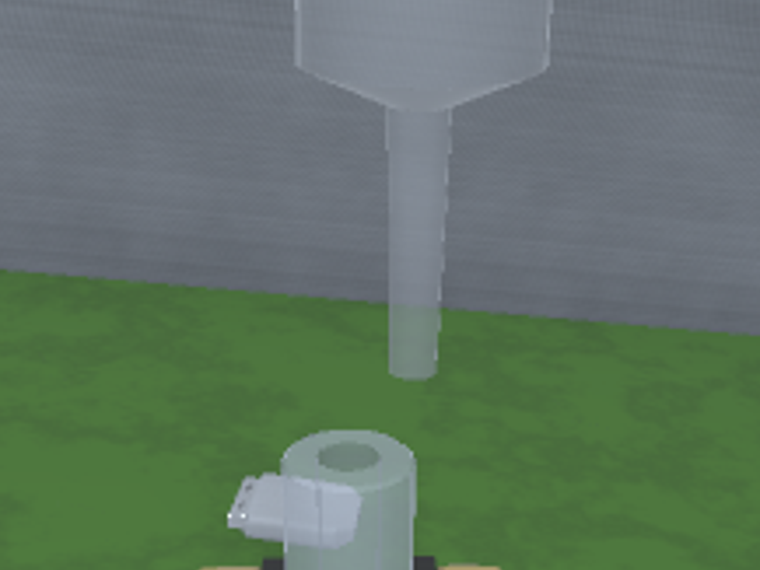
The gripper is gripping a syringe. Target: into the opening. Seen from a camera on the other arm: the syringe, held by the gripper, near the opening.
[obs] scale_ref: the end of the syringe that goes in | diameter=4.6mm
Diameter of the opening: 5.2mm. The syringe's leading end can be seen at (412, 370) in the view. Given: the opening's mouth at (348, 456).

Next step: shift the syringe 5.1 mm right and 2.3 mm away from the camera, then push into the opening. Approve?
Not yet. That move goes the wrong way. Shift the syringe 5.1 mm left and 2.3 mm away from the camera. Then push it straight in.
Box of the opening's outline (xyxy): [317, 442, 379, 471]
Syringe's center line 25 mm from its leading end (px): (421, 44)
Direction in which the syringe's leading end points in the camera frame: [0.00, 0.90, 0.43]
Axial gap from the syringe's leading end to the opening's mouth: 8.8 mm
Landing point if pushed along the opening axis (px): (411, 470)
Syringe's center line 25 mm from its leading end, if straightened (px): (417, 46)
